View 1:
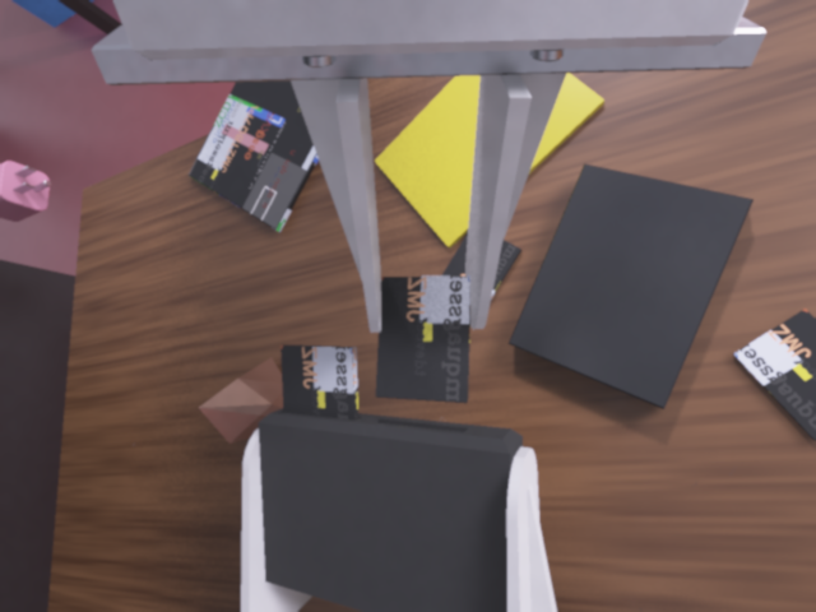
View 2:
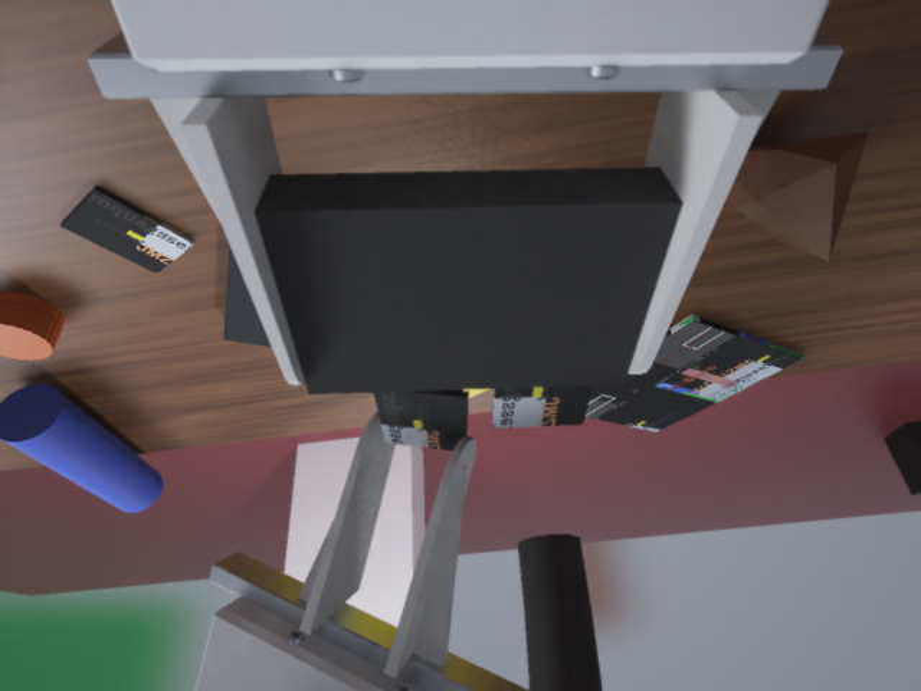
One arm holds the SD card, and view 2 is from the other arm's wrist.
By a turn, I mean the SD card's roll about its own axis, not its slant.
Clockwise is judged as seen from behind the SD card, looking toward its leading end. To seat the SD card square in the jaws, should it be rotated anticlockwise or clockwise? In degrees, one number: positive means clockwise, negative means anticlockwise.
-16
